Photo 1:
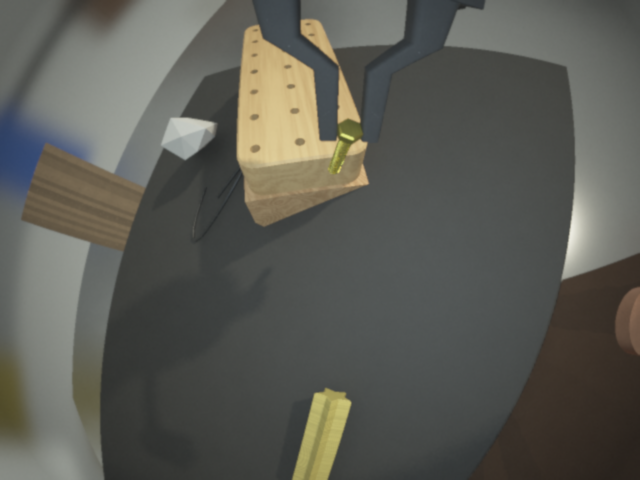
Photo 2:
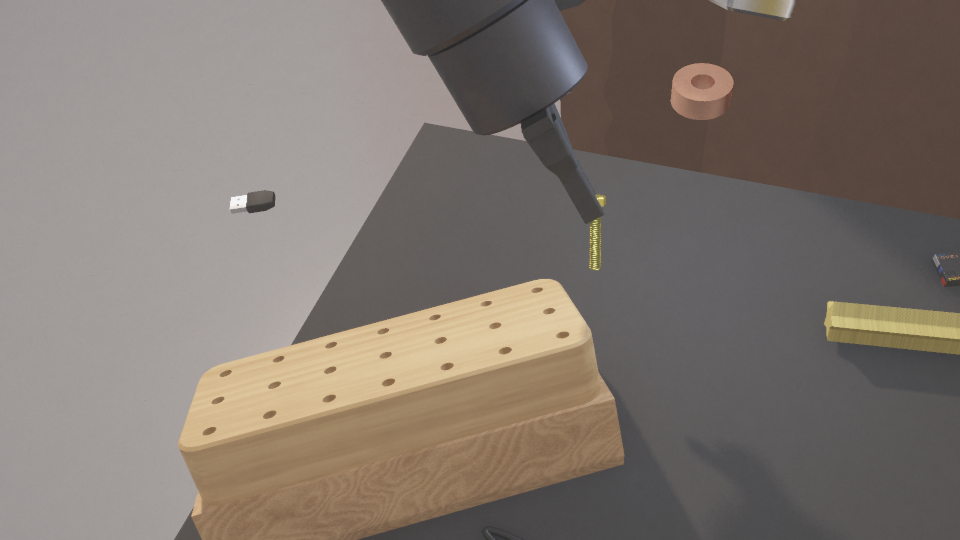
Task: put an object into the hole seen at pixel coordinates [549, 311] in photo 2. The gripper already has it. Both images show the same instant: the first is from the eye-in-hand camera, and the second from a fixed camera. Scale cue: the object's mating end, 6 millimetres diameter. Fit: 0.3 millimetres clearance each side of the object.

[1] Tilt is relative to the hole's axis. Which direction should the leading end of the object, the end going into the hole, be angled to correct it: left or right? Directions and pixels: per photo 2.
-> right

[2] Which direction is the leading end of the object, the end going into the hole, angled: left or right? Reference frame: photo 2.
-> left

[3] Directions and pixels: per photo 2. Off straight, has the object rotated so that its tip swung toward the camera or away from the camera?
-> Toward the camera

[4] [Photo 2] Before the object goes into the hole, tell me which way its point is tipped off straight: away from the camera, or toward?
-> Toward

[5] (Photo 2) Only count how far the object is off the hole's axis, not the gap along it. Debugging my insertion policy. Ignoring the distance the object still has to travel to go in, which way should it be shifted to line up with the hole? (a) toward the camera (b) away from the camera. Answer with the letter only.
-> a

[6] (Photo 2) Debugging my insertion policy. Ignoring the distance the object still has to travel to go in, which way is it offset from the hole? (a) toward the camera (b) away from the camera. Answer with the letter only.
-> b

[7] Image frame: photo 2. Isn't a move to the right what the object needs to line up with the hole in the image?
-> No

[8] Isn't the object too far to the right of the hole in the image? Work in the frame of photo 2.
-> Yes
